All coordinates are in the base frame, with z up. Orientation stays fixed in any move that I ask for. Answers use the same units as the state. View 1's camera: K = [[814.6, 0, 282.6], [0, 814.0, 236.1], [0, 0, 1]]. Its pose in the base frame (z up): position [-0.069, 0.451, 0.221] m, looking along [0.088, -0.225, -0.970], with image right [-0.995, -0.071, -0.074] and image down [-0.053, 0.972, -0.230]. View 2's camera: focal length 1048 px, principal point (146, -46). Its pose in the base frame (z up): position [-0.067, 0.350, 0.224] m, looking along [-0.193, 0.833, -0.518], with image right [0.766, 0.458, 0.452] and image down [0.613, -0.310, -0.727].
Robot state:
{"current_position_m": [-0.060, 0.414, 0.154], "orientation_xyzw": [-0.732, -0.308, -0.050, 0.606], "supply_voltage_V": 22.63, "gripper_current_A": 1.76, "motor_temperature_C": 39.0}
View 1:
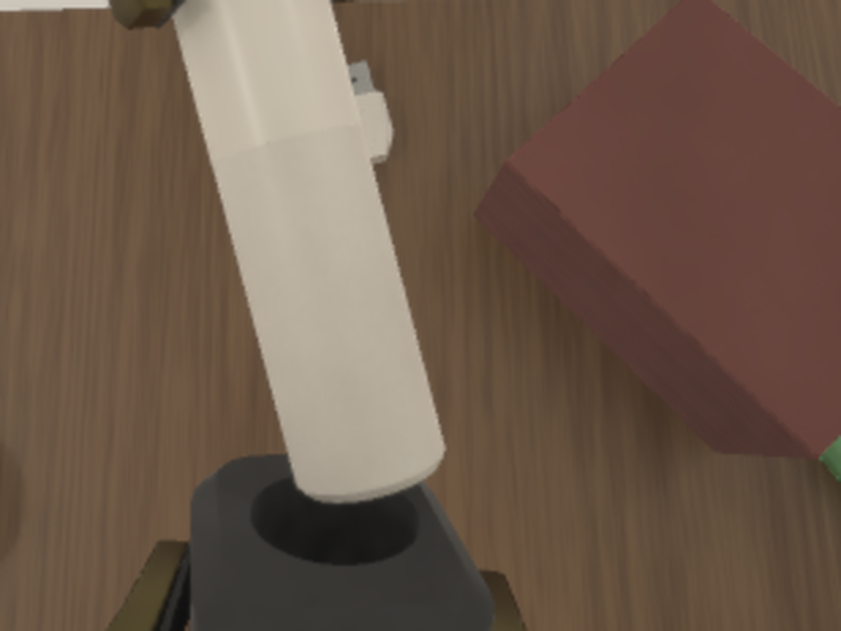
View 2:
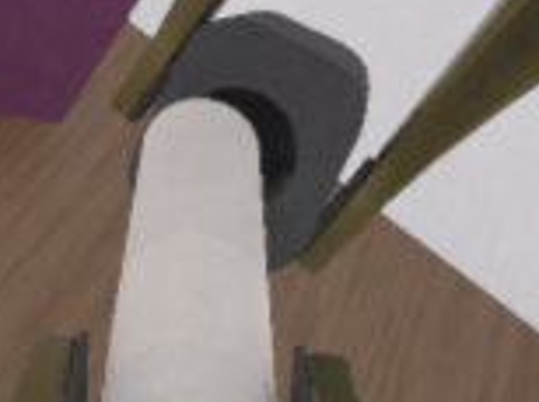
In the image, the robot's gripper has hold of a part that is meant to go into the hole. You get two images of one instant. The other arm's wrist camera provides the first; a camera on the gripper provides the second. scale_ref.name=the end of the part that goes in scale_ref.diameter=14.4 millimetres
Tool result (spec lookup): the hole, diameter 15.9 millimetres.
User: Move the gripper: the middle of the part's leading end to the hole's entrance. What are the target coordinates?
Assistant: [-0.057, 0.418, 0.155]
